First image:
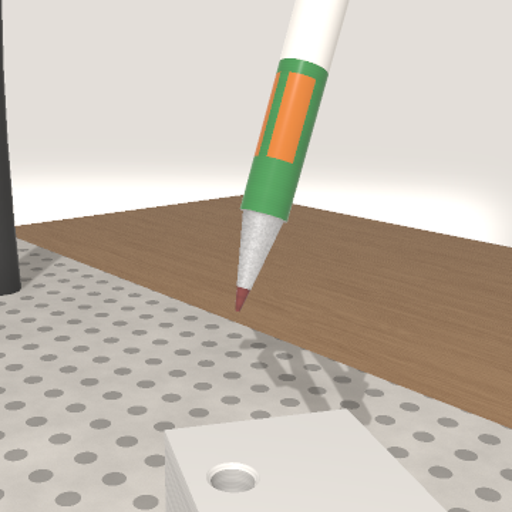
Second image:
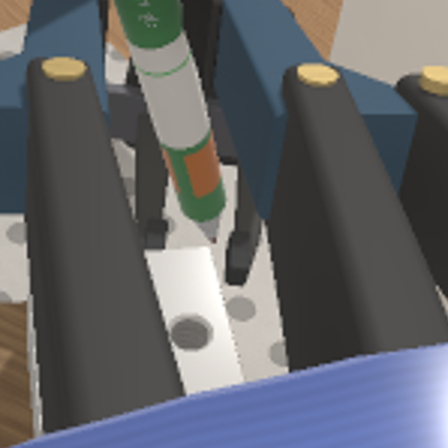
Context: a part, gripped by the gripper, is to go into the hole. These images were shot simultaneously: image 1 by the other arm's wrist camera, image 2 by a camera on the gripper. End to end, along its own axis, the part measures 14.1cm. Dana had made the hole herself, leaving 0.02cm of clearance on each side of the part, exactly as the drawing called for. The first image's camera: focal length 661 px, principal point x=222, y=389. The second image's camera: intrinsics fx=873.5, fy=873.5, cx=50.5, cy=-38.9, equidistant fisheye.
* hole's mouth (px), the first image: x=233, y=477
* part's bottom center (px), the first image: x=237, y=311
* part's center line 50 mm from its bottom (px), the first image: x=299, y=85
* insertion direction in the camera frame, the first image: [-0.02, 0.90, 0.43]
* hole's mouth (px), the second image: x=190, y=332
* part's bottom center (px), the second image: x=213, y=242
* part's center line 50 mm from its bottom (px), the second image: x=185, y=135
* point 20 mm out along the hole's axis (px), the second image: x=200, y=292
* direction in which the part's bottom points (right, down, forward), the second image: [0.27, 0.69, 0.67]
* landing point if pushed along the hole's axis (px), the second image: x=190, y=337
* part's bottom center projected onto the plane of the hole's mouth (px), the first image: x=231, y=473
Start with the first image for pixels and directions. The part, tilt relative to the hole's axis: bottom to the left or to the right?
left
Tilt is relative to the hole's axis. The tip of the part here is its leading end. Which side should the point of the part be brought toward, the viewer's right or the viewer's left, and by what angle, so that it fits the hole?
The viewer's right, 13.4°
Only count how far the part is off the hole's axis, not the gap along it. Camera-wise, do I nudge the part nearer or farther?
nearer
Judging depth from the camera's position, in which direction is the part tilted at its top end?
Away from the camera's position
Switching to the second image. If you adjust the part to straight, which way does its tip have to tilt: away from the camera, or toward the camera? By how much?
Toward the camera, 16.6 degrees
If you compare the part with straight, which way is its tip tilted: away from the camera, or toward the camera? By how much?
Away from the camera, 16.6 degrees
